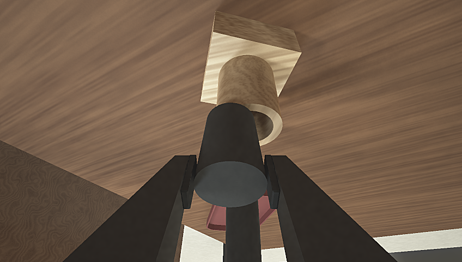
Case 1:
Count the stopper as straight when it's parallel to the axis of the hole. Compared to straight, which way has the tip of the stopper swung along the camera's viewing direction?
Away from the camera
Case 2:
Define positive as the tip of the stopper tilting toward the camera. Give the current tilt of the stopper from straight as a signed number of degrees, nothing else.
-11
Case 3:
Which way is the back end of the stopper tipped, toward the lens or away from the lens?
Toward the lens
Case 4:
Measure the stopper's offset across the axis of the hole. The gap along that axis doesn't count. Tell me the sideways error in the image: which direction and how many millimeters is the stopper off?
Left, 9 mm
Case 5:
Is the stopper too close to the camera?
Yes.
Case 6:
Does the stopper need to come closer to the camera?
No.
